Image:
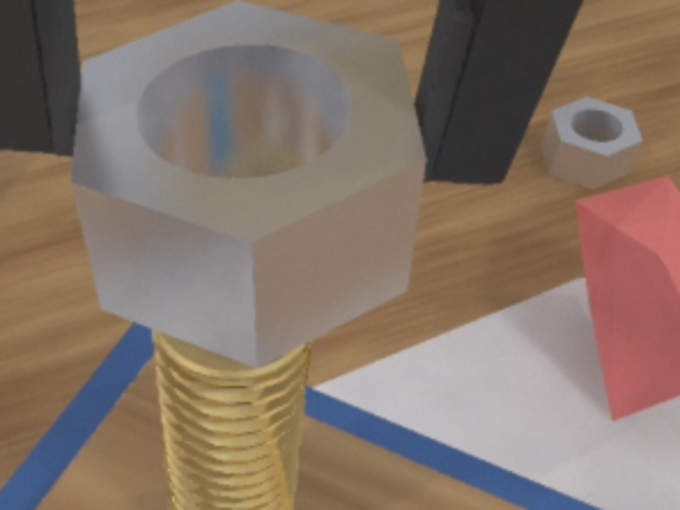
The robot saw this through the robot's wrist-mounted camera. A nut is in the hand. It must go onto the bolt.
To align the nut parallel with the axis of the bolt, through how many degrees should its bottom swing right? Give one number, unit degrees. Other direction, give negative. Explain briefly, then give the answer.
Bottom at (249, 240)
10 mm back along its center line: (246, 166)
If it were straight, that would be at (251, 167)
The difference has a component of 5.7 px left
At about 9.85 px/mm, that's 5.7 / 9.85 = 0.6 mm
Its upper end leans asin(0.6 / 10) = 3° that way, so its bottom points right
Final answer: -3
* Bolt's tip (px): (232, 312)
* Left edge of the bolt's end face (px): (157, 311)
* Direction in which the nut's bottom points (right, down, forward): [0.06, 0.56, 0.82]
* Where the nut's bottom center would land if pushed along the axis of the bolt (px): (247, 307)
